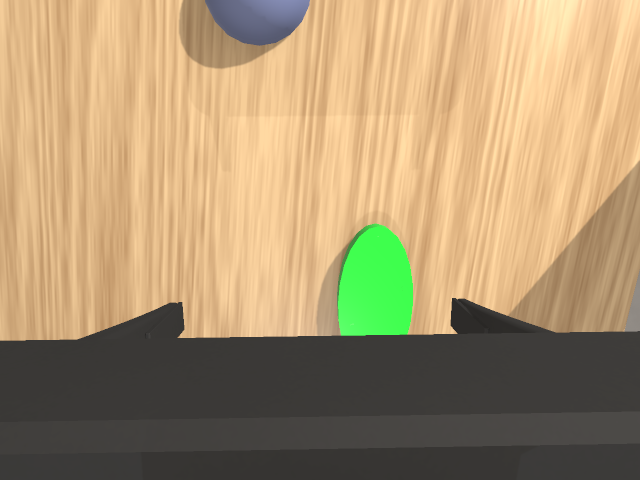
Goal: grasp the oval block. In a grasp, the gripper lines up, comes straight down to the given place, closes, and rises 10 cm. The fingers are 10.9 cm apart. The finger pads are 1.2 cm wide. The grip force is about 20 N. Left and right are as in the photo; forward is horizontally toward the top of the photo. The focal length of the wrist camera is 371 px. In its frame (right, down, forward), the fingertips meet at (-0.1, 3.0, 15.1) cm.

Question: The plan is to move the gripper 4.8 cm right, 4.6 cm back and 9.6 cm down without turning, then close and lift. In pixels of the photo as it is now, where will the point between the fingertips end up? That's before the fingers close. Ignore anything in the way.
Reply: (387, 325)

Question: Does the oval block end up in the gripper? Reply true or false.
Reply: true

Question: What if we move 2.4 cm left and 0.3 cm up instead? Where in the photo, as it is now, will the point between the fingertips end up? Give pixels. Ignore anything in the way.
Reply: (258, 316)

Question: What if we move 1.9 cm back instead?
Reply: (317, 357)

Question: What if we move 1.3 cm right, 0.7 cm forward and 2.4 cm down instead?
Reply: (344, 280)

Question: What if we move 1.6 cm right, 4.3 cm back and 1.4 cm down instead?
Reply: (353, 389)
